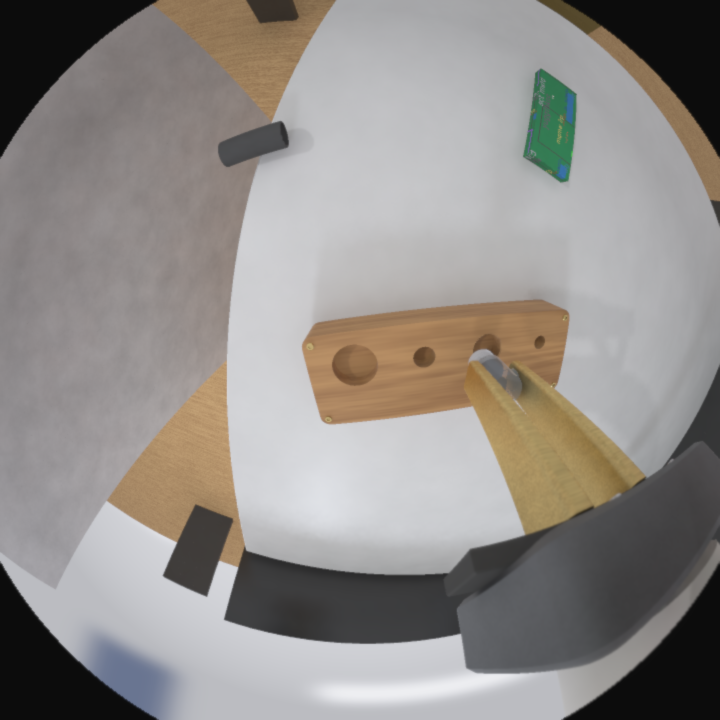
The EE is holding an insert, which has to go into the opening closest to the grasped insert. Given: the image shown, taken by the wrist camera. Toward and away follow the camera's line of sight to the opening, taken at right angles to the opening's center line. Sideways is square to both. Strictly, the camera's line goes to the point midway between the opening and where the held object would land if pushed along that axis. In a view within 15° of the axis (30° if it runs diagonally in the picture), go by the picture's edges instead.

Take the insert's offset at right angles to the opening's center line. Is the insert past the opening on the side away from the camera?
No
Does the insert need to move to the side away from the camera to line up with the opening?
Yes
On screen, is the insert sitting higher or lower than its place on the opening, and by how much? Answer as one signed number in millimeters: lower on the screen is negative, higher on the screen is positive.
-8.7 mm
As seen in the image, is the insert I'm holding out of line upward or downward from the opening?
downward
